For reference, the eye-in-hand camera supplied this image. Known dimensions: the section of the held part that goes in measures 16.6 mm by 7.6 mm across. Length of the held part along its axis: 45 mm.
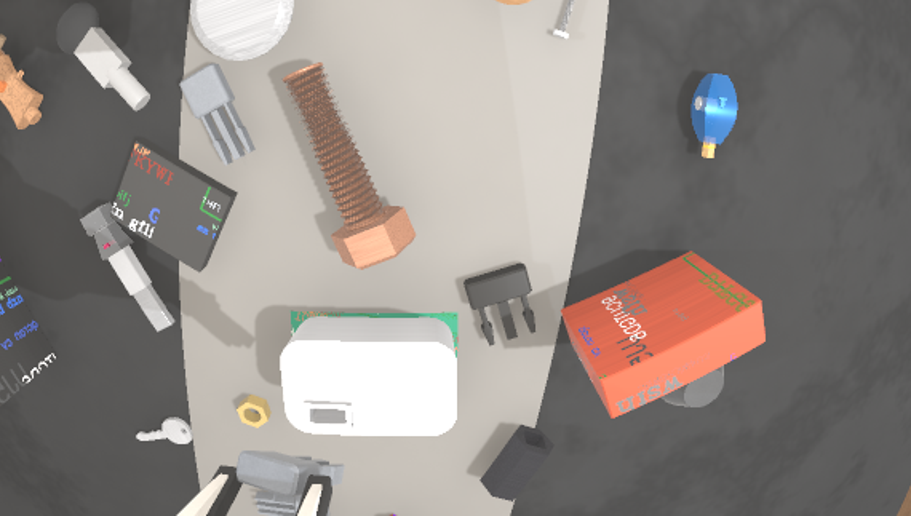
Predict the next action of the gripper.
Tilt the held part's tail end 22 degrees right and 27 degrees away from the camera, pivoting on its tip. Turn it 6 degrees counterclockwise, as seen from its tail end. Shift the held part 5.3 mm left and 8.0 mm away from the camera. Then push it straight in.
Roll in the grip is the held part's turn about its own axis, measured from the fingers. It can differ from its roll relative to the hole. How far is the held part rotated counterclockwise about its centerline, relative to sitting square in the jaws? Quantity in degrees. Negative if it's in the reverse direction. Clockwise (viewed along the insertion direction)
-10
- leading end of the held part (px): [324, 469]
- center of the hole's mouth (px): [327, 416]
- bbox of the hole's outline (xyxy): [308, 407, 346, 424]
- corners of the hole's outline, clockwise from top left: [308, 407], [345, 409], [346, 424], [310, 422]
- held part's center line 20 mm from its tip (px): [301, 471]
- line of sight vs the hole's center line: 31 degrees
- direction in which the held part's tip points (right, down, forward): [0.21, 0.53, 0.82]
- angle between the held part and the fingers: 34 degrees
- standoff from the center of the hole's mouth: 52.5 mm
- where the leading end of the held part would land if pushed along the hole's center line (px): [343, 406]
